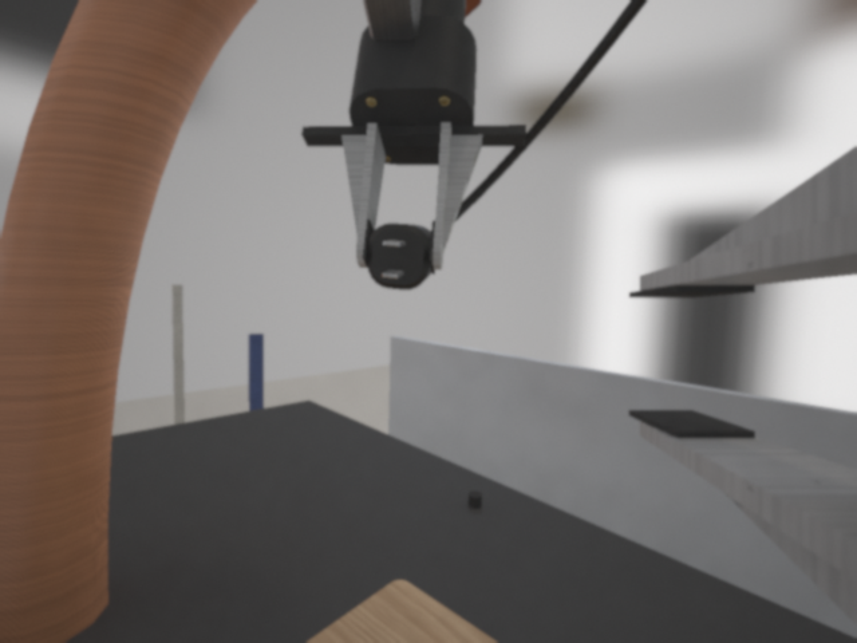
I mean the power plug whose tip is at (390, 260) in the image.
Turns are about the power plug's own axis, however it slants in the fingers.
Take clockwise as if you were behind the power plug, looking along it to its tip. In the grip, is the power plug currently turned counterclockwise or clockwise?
Counterclockwise

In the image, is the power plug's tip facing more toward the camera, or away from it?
Toward
